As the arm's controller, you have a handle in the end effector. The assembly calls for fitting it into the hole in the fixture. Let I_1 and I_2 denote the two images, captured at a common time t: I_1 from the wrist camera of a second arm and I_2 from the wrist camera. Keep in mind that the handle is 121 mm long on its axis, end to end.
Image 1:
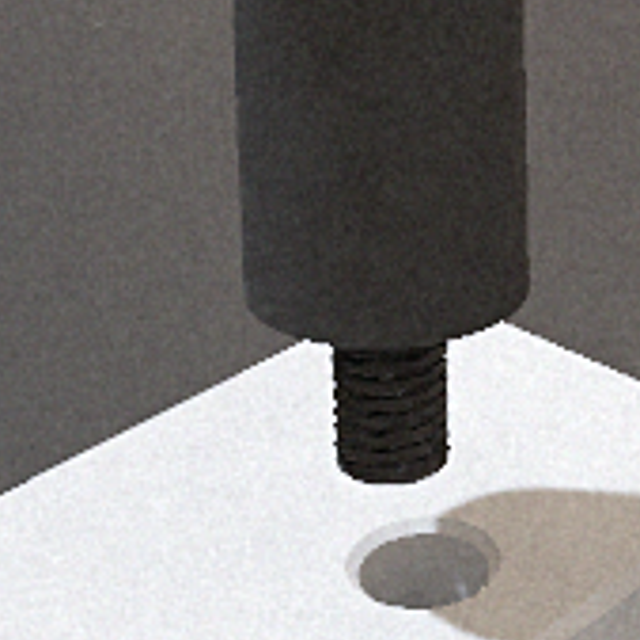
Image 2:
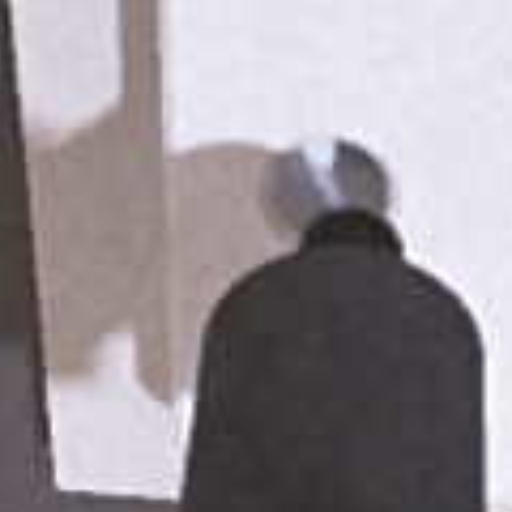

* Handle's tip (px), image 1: (392, 459)
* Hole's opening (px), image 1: (423, 561)
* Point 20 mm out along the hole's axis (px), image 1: (414, 363)
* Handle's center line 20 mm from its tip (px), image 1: (386, 244)
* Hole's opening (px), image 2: (330, 198)
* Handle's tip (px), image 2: (352, 249)
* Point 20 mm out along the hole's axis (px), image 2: (310, 315)
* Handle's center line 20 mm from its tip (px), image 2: (342, 393)
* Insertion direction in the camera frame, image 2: [0.01, -0.63, 0.77]
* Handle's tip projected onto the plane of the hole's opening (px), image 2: (359, 196)
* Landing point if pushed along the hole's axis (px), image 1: (397, 551)
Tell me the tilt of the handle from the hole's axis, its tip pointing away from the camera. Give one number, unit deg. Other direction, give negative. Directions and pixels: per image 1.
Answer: -3.8
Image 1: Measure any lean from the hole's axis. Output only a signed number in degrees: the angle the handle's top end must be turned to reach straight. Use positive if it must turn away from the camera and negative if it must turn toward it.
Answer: -3.8
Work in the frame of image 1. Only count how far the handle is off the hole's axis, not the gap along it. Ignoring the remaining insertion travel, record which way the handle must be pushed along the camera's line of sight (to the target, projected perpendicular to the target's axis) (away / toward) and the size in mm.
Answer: Toward, 2 mm
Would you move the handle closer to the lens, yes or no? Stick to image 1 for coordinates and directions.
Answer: Yes
